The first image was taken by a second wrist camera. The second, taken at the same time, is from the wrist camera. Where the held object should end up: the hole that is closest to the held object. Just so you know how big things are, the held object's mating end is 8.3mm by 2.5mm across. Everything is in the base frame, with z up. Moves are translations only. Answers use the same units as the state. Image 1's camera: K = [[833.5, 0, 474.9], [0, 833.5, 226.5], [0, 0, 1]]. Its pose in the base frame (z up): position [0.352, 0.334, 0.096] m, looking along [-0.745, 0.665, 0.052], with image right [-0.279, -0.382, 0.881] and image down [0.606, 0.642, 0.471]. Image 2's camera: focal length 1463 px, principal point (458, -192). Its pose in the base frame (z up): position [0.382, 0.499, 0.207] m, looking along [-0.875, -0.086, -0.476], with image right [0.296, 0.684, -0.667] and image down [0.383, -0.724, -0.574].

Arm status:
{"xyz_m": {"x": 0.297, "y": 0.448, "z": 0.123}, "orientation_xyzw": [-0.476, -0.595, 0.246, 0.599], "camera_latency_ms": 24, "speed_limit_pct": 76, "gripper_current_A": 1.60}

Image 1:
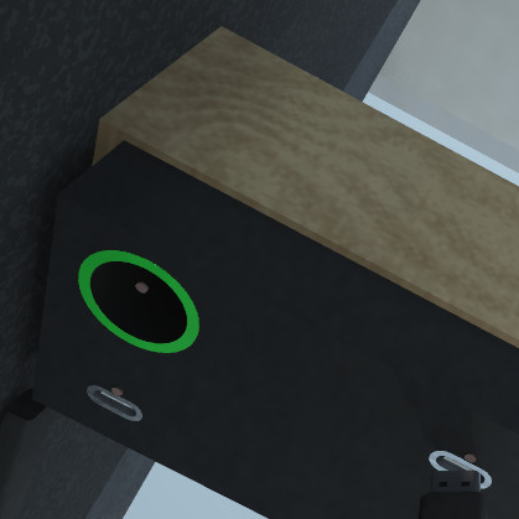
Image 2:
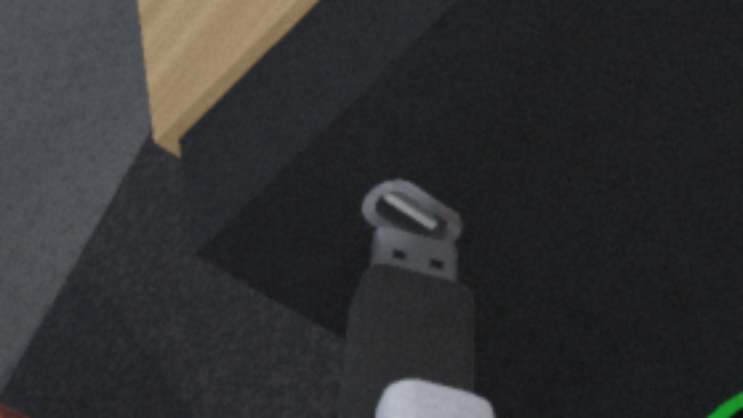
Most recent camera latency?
24 ms

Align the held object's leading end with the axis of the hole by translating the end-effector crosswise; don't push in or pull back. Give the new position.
{"x": 0.297, "y": 0.449, "z": 0.124}
